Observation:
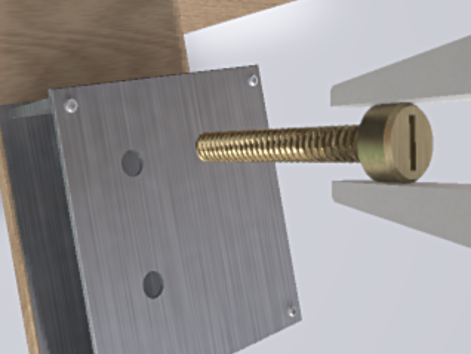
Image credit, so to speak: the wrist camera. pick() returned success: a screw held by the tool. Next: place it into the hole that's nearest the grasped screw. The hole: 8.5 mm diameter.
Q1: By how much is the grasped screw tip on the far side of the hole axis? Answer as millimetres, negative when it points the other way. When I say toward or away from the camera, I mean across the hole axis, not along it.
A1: -0.2
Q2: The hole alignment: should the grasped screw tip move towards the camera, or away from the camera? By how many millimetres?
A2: 0.2 mm away
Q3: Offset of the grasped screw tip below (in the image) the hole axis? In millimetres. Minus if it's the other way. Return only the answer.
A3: -2.5
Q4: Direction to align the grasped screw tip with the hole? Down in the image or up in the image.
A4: Down
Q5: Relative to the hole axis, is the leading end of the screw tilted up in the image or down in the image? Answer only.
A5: Up
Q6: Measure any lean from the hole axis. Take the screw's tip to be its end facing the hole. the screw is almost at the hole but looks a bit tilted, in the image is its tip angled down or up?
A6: its tip is angled up.
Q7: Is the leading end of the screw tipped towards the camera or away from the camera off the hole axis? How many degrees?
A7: 3° away
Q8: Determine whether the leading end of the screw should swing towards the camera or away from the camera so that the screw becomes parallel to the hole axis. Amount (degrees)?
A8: 3° towards
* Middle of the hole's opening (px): (132, 163)
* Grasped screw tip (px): (205, 146)
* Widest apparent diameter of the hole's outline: 28 px
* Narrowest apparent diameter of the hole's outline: 21 px
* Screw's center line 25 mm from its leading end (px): (285, 145)
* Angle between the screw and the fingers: 3°
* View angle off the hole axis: 40°
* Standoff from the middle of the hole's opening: 30.6 mm
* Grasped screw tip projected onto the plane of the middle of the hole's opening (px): (130, 155)
